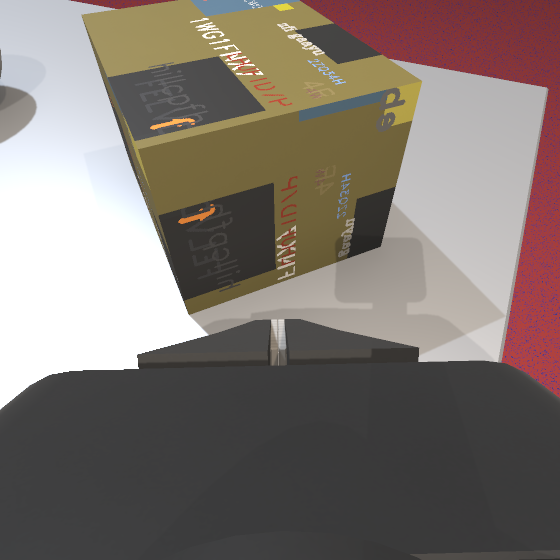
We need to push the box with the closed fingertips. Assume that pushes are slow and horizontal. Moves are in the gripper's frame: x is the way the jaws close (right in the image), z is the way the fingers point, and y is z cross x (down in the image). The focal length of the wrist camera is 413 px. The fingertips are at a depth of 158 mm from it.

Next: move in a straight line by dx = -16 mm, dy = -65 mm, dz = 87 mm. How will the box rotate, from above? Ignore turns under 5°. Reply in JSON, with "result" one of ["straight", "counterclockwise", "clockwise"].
{"result": "straight"}
